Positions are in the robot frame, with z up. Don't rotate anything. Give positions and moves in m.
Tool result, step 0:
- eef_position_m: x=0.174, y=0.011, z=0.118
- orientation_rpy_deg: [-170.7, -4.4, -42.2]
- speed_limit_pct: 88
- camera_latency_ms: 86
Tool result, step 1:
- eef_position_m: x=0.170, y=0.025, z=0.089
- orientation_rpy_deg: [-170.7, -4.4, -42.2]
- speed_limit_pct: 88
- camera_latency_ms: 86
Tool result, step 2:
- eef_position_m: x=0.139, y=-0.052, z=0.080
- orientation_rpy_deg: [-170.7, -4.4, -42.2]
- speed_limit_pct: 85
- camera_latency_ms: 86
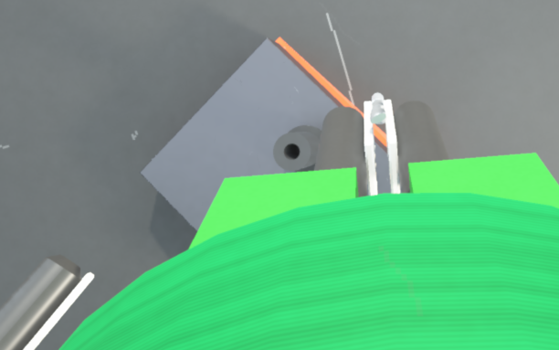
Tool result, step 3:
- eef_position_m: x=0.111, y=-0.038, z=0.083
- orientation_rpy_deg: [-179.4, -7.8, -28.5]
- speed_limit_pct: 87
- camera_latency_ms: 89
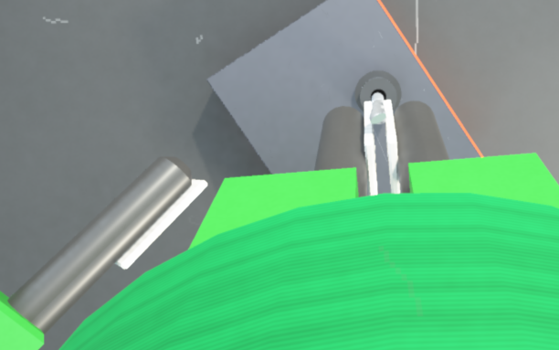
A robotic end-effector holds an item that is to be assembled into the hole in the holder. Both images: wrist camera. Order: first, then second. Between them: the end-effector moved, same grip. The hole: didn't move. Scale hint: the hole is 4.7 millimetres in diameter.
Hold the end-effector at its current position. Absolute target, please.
x=0.111, y=-0.038, z=0.083

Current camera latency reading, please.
89 ms

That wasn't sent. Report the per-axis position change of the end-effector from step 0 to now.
x=-0.063, y=-0.049, z=-0.035
